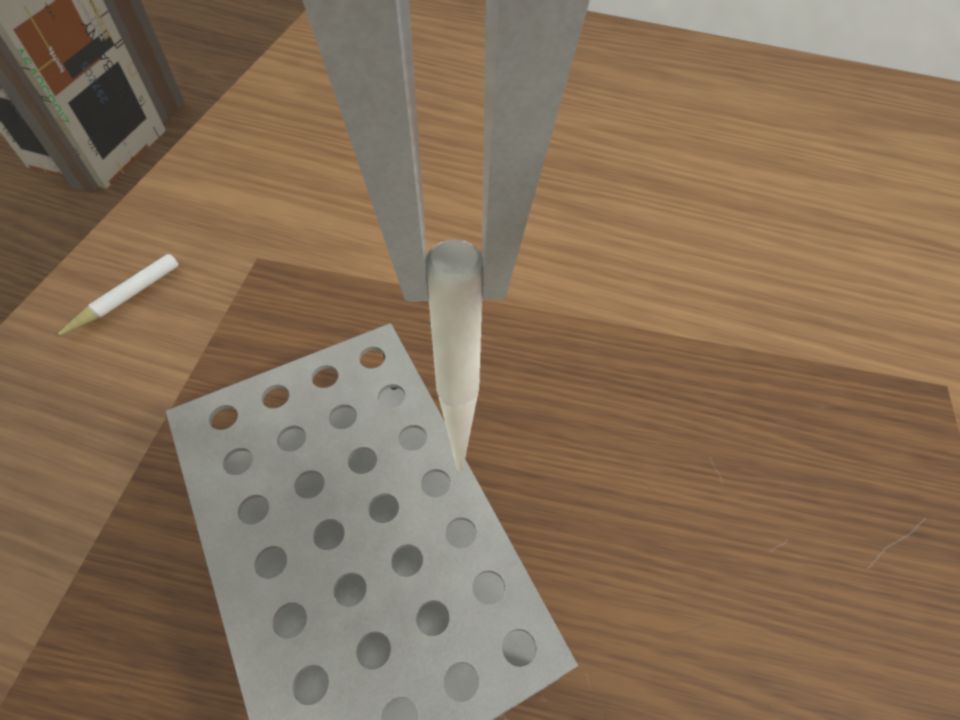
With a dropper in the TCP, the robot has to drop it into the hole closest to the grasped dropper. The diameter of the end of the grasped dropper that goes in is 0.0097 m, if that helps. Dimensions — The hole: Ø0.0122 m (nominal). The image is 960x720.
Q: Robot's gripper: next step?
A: It's lined up and straight, so guide it straight in.

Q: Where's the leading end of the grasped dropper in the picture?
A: (459, 468)

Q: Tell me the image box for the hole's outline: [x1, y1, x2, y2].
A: [445, 517, 476, 548]

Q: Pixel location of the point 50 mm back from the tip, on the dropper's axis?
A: (457, 383)

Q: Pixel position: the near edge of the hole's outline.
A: (461, 548)

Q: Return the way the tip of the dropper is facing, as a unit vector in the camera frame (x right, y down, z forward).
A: [-0.02, 0.55, 0.84]

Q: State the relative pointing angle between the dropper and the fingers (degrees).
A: 0 degrees

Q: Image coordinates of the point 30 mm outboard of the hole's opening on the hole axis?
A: (460, 506)

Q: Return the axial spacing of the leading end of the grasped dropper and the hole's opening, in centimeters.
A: 6.33 cm

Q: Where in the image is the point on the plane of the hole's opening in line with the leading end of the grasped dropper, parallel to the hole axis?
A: (460, 531)

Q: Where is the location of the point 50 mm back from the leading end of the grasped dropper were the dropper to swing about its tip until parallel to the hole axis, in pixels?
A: (459, 383)
